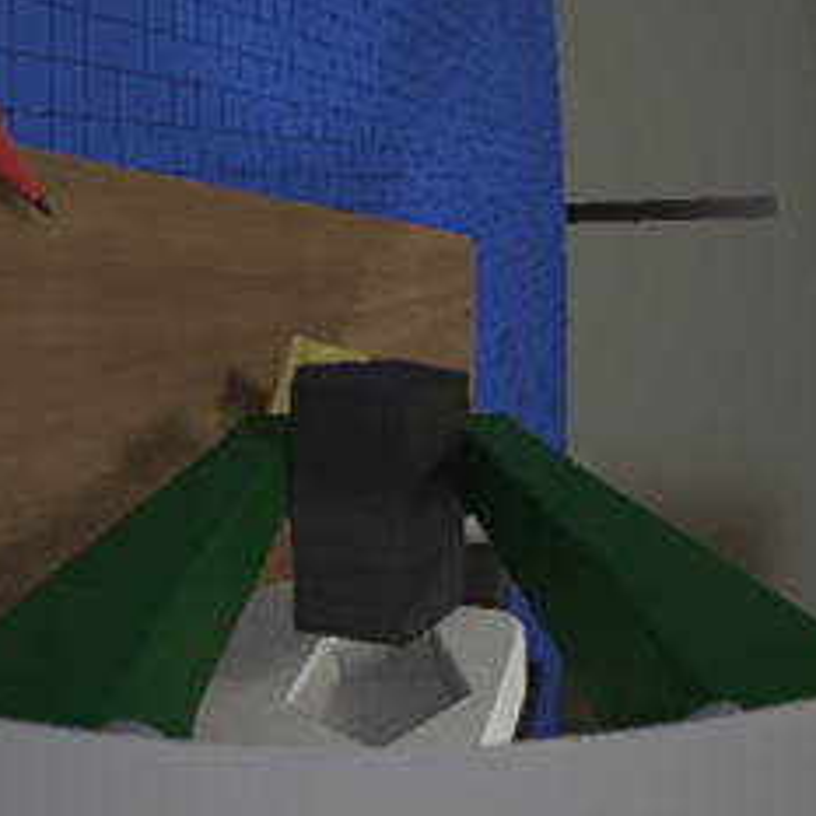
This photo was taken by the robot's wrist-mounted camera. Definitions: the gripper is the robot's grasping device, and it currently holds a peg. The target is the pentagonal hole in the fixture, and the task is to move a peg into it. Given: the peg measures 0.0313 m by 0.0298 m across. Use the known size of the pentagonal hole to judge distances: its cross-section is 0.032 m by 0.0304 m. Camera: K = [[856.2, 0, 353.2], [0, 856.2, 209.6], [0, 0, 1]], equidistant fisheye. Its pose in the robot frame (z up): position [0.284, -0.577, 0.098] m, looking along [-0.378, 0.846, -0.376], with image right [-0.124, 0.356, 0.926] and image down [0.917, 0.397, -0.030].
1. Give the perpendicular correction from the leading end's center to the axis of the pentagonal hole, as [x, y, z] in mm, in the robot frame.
[3.3, -3.9, 1.3]
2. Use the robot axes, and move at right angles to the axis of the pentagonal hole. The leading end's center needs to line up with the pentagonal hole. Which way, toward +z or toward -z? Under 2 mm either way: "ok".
ok
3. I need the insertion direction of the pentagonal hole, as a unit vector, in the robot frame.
[0.76, 0.65, 0.00]
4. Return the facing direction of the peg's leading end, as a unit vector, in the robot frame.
[0.92, 0.40, -0.03]
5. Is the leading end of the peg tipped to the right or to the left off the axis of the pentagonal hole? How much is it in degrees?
9 degrees left
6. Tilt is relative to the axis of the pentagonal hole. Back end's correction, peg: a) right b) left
b
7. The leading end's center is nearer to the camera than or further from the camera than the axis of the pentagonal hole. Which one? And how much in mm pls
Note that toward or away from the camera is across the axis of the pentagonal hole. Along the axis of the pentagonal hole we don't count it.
5.1 mm further
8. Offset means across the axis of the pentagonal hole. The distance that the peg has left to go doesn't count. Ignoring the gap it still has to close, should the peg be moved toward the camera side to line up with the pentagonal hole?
Yes
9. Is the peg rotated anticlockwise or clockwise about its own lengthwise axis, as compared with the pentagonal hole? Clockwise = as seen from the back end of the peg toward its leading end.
anticlockwise
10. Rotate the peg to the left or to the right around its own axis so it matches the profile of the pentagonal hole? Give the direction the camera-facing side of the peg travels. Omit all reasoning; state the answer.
left
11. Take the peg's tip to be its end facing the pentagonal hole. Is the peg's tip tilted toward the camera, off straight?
Yes.
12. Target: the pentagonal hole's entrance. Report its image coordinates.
[378, 678]
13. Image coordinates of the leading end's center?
[371, 607]
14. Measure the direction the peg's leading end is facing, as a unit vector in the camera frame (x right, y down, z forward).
[0.00, 1.00, 0.00]
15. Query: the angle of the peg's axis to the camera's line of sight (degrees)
63
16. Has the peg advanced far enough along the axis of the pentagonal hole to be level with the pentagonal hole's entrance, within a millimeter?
no
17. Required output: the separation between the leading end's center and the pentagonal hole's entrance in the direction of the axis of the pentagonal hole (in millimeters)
13.7
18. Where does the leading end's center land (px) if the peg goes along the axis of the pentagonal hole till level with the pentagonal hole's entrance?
[380, 658]
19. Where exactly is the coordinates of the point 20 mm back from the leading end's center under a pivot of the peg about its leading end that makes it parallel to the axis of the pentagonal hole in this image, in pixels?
[356, 520]
